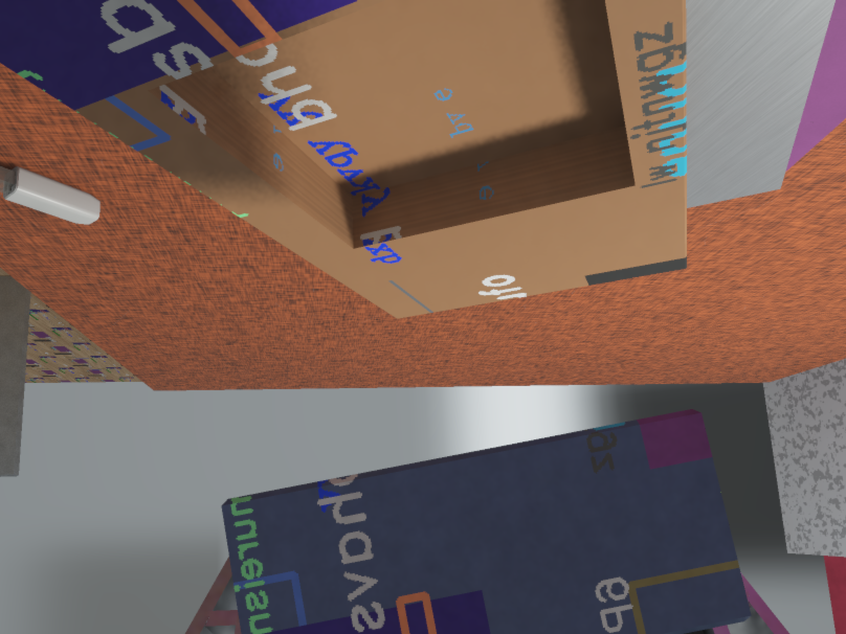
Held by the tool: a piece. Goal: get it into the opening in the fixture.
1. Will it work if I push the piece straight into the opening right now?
No. Tilt the piece's back end 8 degrees to the left and 4 degrees toward the viewer, pivoting on its leading end. Roll it 22 degrees anticlockwise, as seen from its back end. Then slide it straight in.

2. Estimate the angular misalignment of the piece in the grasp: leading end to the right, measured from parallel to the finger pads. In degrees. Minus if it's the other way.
-9

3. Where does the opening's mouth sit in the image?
[428, 145]

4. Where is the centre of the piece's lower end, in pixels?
[449, 459]

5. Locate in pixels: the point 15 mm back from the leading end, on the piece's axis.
[468, 556]

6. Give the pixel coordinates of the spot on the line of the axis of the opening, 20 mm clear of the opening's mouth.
[434, 258]

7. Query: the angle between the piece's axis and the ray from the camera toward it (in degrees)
89

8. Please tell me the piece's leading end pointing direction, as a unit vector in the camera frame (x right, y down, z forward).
[-0.19, -0.98, 0.11]

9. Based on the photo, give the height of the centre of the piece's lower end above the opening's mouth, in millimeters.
52

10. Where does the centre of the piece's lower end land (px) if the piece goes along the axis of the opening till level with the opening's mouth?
[432, 151]
